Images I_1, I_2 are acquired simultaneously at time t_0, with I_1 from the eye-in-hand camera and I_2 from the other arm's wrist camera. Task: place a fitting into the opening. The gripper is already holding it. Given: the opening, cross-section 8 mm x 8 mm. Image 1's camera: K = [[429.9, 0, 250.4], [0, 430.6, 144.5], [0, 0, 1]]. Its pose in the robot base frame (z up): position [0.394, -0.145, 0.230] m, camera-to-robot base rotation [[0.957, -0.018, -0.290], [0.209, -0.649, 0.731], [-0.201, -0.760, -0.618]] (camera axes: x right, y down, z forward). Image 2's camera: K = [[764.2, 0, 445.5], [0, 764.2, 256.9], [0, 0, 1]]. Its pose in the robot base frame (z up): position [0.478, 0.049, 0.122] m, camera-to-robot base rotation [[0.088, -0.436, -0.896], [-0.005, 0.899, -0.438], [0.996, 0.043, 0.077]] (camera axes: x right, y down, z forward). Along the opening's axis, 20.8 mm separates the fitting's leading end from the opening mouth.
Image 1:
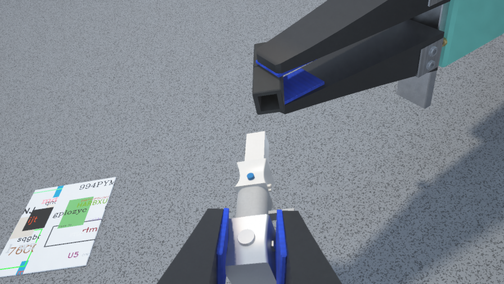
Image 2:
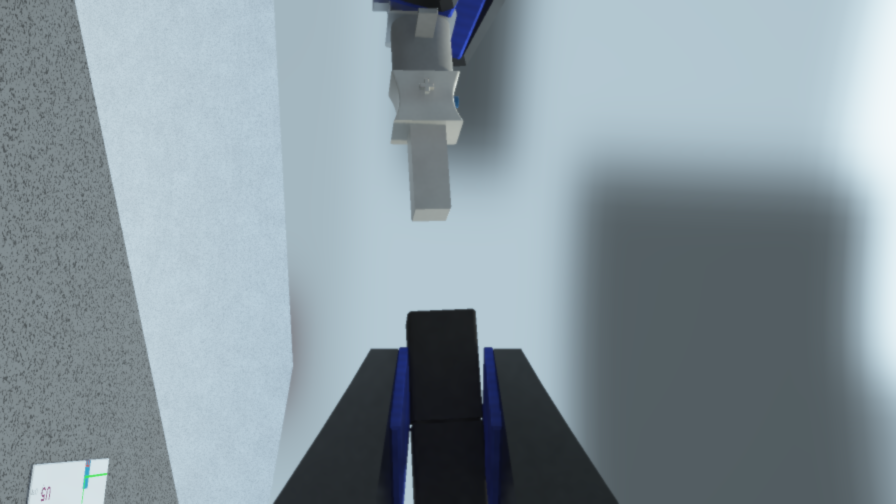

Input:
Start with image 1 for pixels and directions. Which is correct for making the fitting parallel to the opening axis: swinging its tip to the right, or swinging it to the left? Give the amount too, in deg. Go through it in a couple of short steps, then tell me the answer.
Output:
Tip at [258, 138]
50 mm back along its center line: [251, 254]
If it were straight, that would be at [255, 253]
The difference has a component of 4.0 px to the left
At about 3.35 px/mm, that's 4.0 / 3.35 = 1.2 mm
Its tail end leans asin(1.2 / 50) = 1° that way, so its tip points to the right
Answer: 1° left
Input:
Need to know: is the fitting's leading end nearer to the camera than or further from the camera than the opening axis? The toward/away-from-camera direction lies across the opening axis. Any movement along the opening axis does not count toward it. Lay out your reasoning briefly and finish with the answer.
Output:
Image 1: tip at [258, 138], opening at [268, 102]
Image 2: tip at [431, 215], opening at [439, 316]
Let g be the gap along the axis, d the offset away from image 1's camera, and s the offset to the right in image 1
s ≈ -4.2 mm
In image 1 it looks 13.6 mm out along the axis: 0.62 g + 0.78 d + 0.01 s = 13.6
In image 2 it looks 19.5 mm out along the axis: 0.98 g - 0.02 d + 0.19 s = 19.5
Solving: g = 20.7 mm, d = 1.0 mm
Answer: Further
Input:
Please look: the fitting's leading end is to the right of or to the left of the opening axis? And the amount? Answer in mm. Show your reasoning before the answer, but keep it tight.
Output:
Tip at [258, 138], opening at [268, 102]
Gap along the axis ≈ 20.8 mm
Pushed straight in, it lands at [258, 104]
Its miss has a component of 10.1 px to the left
Scale that way ≈ 2.41 px/mm
Offset = 10.1 / 2.41 = 4.2 mm
Answer: 4.2 mm left
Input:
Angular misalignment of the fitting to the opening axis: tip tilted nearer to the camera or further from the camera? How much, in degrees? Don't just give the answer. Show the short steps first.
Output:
If it were straight, the fitting would be seen about 43° from end-on
It's seen about 44° from end-on
Its tail end leans 44 - 43 = 1° further from the camera, so its tip points nearer to the camera
Answer: 1° nearer
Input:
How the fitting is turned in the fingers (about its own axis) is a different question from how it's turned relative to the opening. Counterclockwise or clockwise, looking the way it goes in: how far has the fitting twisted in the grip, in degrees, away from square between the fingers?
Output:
counterclockwise, 15 degrees
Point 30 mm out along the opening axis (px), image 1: [269, 154]
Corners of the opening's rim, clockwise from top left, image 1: [257, 96], [276, 93], [279, 108], [261, 111]
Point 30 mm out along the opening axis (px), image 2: [430, 162]
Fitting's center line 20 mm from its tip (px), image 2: [425, 122]
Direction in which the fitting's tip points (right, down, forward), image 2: [0.06, 0.95, -0.29]
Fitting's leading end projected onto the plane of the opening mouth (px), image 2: [436, 320]
